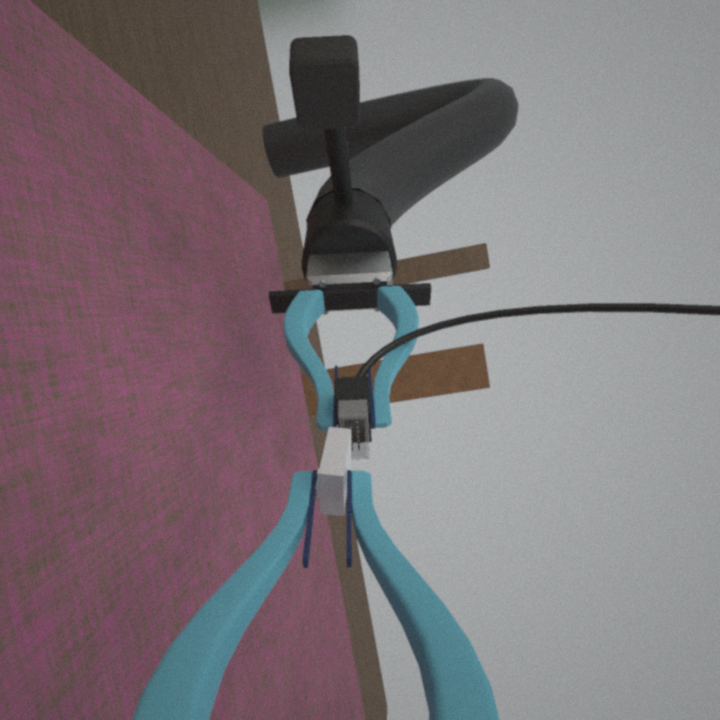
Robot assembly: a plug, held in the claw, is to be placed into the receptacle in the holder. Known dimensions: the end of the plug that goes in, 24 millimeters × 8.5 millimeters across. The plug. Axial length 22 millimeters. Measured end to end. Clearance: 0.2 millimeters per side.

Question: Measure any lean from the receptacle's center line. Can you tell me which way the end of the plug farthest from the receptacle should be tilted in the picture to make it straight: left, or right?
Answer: Right
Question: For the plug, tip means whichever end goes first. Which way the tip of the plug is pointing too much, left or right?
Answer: It points too much to the right.
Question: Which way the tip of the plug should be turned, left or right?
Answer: It should be turned to the left.
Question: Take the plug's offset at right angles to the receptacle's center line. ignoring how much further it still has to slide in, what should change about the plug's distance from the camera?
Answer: make it farther
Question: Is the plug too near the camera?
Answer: Yes
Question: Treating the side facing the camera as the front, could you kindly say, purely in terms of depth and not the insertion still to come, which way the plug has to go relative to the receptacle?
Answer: Toward the back
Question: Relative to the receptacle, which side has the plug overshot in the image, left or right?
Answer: Left
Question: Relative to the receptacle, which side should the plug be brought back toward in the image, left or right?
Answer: Right
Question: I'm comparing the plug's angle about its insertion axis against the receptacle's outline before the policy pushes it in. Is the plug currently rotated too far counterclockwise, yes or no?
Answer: No.
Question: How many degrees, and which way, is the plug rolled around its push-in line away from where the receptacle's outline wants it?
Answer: 3° clockwise.
